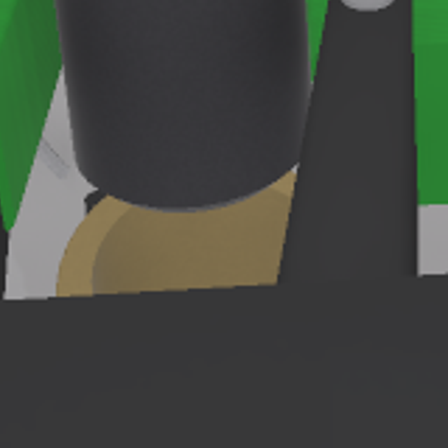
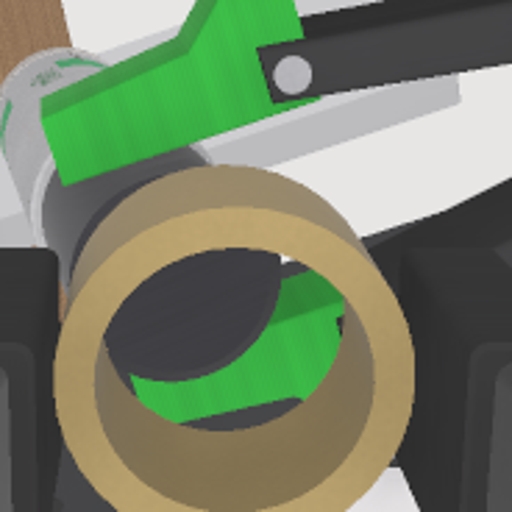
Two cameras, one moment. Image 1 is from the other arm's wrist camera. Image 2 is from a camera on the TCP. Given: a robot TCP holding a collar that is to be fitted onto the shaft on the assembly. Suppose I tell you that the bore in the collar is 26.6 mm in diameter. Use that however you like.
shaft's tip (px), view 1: [196, 148]
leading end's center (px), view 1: [213, 266]
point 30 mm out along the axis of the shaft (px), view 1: [218, 376]
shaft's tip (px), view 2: [179, 284]
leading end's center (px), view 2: [222, 318]
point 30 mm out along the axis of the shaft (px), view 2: [236, 366]
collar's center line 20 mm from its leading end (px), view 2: [233, 378]
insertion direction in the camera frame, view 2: [-0.17, -0.28, 0.95]
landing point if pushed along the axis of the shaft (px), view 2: [198, 285]
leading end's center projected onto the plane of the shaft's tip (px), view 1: [203, 159]
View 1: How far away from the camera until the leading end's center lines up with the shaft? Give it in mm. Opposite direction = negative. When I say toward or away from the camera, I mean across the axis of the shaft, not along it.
2
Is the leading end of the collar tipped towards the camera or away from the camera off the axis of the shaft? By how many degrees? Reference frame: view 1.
towards, 9.3°
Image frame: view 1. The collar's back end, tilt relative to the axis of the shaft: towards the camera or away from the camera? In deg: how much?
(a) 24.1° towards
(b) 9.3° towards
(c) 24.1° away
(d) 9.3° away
d
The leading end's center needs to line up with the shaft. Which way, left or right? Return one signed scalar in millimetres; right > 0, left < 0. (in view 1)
-1
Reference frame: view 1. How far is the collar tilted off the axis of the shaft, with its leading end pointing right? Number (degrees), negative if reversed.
2.2
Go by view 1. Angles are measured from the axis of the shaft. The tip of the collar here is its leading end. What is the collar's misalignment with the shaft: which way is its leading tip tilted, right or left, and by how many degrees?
Right, 2.2 degrees
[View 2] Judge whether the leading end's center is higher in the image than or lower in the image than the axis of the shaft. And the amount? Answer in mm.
0 mm
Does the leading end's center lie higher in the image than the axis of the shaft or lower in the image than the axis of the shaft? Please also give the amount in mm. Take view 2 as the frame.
0 mm
